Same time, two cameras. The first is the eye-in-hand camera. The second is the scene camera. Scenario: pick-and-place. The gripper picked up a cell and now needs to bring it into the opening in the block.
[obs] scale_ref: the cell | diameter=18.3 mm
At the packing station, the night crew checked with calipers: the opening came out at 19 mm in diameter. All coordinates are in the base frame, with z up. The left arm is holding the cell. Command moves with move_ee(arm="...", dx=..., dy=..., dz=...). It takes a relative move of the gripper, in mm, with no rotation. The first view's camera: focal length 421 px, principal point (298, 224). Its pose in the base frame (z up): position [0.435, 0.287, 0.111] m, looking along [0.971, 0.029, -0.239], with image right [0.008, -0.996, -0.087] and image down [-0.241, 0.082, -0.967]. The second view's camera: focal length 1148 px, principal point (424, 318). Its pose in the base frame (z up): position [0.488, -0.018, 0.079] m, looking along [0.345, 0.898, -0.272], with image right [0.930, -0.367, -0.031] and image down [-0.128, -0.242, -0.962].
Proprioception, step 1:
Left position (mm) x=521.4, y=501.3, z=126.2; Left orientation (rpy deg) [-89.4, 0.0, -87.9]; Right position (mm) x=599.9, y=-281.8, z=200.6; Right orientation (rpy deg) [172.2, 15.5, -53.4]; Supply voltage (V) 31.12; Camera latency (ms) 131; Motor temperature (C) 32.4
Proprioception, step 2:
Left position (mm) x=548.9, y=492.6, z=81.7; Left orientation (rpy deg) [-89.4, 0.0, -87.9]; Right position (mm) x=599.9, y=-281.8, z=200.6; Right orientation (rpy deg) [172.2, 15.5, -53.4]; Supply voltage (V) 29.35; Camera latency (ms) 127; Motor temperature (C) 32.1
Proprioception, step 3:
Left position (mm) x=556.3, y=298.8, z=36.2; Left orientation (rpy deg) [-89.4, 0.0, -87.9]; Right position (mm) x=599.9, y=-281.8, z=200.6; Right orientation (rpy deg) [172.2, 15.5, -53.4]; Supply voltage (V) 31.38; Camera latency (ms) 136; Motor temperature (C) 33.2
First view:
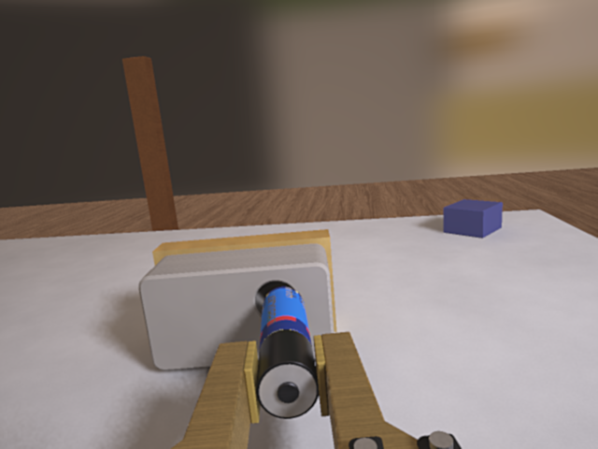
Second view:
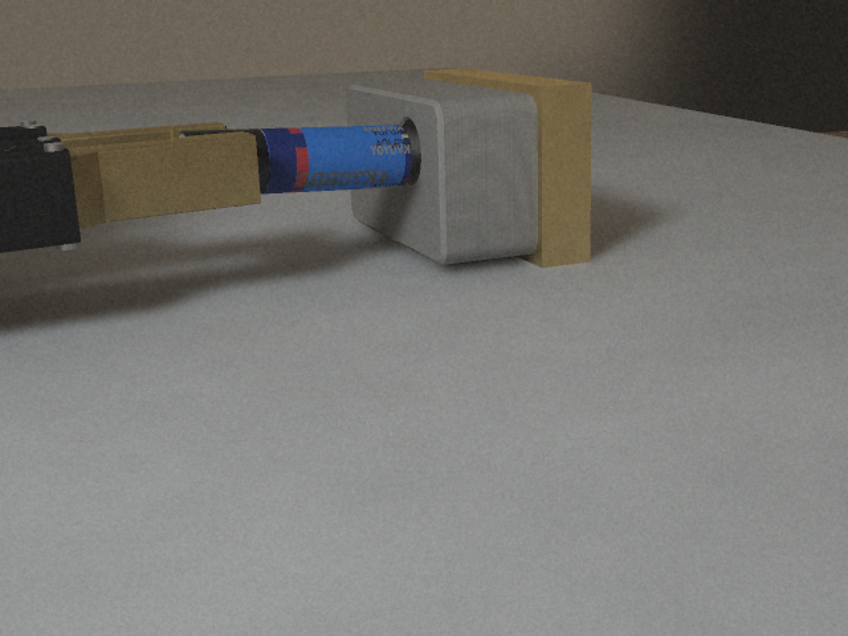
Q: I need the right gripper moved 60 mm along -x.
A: move_ee(arm="right", dx=-60.0, dy=0.0, dz=0.0)
